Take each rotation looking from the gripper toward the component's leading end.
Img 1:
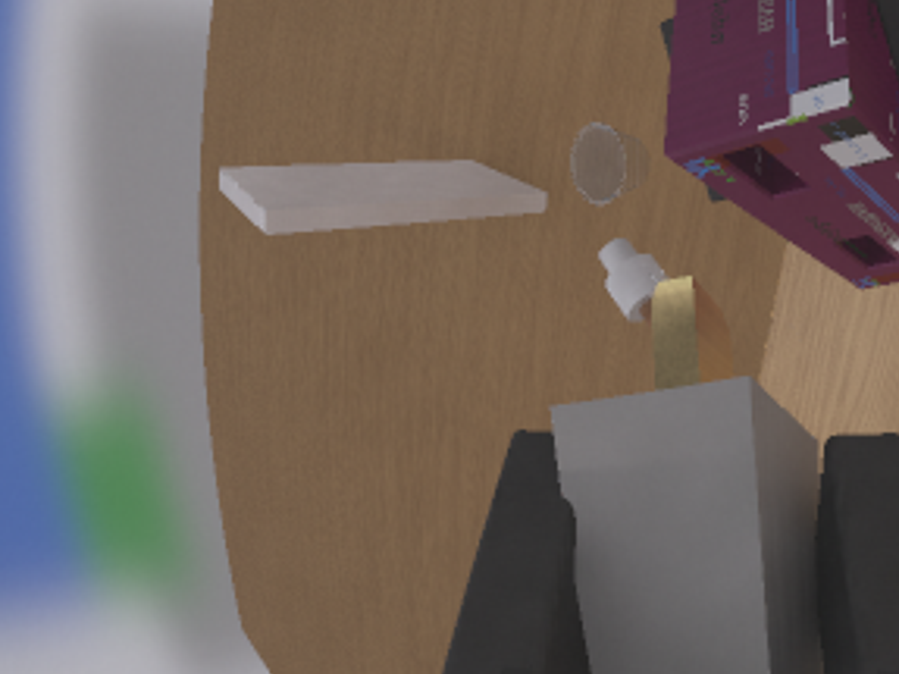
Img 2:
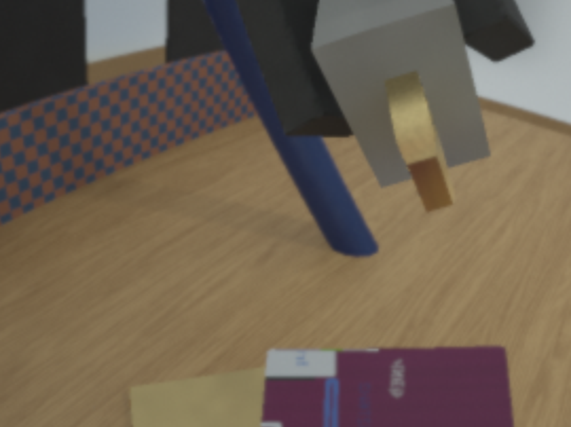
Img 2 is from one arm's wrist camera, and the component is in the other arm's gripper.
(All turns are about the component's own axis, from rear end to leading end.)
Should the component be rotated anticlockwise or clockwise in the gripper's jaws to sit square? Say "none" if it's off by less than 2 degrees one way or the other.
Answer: clockwise
